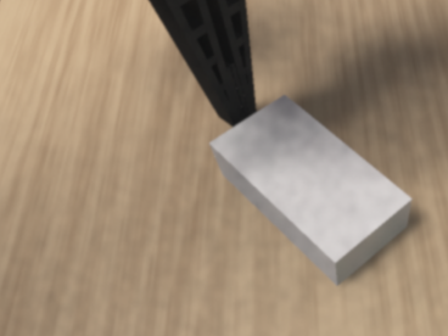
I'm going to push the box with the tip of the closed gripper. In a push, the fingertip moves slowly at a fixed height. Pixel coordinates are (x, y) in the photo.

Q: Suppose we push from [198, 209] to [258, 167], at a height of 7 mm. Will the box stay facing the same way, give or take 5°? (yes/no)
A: no
